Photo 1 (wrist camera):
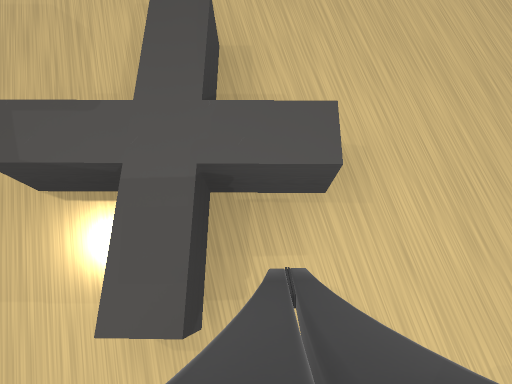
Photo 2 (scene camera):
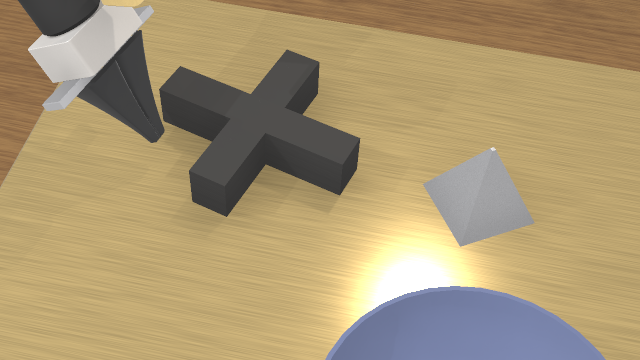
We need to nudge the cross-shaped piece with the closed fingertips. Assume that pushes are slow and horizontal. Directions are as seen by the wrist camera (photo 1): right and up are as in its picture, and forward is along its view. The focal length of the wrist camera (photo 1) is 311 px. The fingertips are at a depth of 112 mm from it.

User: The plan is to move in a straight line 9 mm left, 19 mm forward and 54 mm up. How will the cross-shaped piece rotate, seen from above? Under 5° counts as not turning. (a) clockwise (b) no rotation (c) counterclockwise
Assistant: c

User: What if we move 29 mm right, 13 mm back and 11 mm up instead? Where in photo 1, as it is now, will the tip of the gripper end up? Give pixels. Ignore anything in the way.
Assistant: (383, 249)
